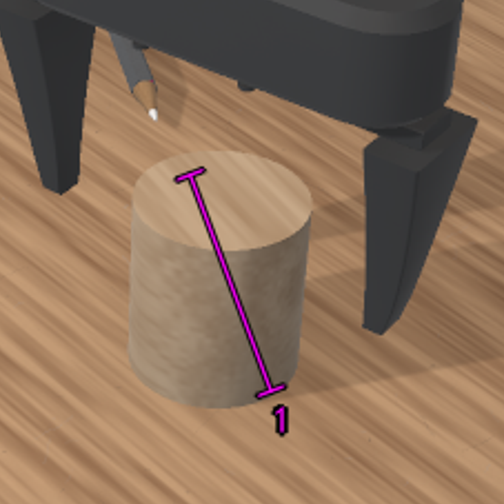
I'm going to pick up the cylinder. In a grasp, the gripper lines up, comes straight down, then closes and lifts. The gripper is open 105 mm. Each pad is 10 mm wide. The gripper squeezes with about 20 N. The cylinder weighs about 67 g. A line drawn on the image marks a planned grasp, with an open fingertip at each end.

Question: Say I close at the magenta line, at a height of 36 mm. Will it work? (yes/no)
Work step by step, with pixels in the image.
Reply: Open fingertips: [190, 174] and [270, 391]
Way in: clear.
The fingers overlap it by 20 mm from their tips.
Width at the pads: 50 mm
Once gripped, the pads press on it head-on.
Weight: about 67 g
Center of mass: [217, 278], 0 mm horizontally from the middle of where it's gripped
The pads can hold that.
Answer: yes
